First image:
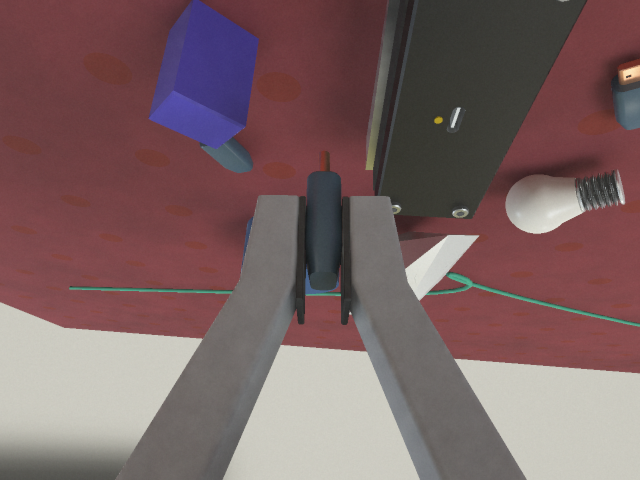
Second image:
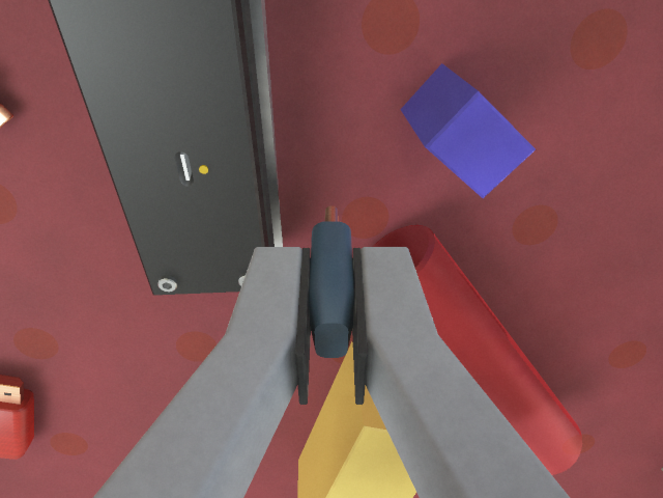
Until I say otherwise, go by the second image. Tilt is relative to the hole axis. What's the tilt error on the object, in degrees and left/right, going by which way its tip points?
3.2° right
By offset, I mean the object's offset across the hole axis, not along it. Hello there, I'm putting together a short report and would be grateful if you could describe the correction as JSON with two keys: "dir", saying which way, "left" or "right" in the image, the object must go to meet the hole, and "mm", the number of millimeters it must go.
{"dir": "left", "mm": 31.5}
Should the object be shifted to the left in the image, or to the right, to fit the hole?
It should be shifted to the left.
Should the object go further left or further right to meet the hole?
left
